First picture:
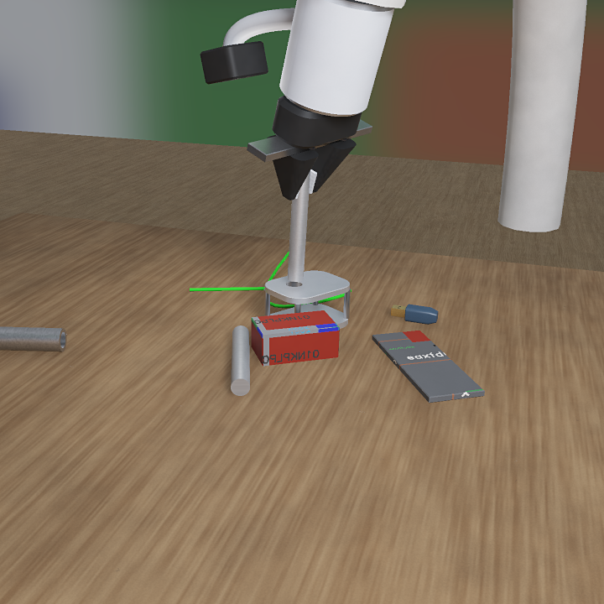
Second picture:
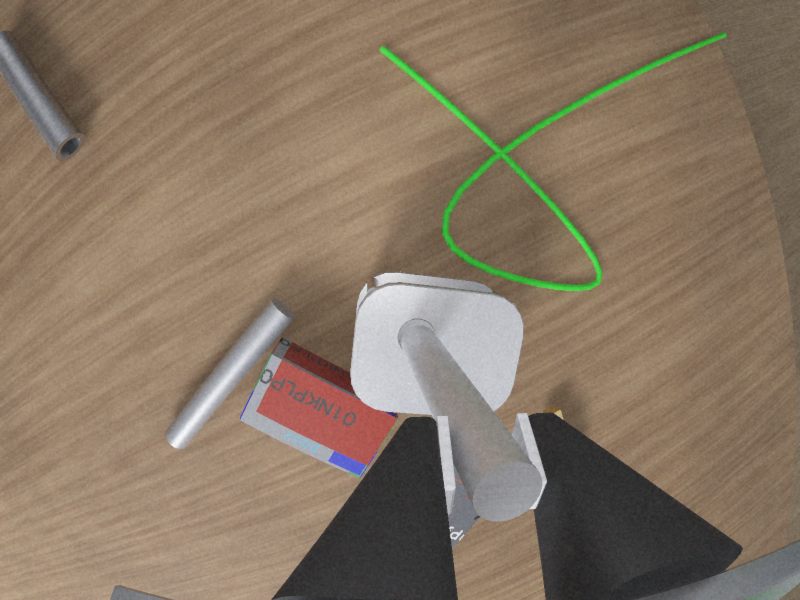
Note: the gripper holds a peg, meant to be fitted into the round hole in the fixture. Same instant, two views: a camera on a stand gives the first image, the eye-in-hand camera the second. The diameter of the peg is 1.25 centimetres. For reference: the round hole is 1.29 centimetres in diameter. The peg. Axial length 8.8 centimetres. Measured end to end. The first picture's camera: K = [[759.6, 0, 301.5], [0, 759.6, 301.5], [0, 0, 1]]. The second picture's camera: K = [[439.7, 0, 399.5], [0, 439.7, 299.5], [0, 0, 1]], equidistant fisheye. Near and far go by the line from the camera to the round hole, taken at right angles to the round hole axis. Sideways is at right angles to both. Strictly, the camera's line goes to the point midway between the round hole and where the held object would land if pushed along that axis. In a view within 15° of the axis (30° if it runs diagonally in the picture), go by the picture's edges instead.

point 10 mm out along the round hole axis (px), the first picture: [294, 271]
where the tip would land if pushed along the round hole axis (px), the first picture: [295, 284]
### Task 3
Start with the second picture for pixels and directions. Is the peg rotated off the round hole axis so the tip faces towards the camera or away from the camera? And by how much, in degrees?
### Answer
towards, 1.4°
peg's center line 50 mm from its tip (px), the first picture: [299, 216]
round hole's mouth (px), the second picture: [416, 337]
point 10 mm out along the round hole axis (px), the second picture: [420, 345]
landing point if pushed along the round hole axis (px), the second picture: [417, 339]
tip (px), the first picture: [295, 279]
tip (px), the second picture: [419, 342]
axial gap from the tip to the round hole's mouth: 4 mm
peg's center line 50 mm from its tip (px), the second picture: [454, 402]
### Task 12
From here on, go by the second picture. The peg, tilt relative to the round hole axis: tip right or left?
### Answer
left
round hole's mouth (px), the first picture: [294, 283]
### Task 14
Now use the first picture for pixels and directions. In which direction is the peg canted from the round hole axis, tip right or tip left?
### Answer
left
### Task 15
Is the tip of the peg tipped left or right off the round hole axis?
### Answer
left
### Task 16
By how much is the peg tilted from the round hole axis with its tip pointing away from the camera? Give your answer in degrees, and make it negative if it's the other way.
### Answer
-2.3
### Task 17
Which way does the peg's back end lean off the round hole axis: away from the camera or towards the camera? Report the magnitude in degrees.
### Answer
away, 2.3°
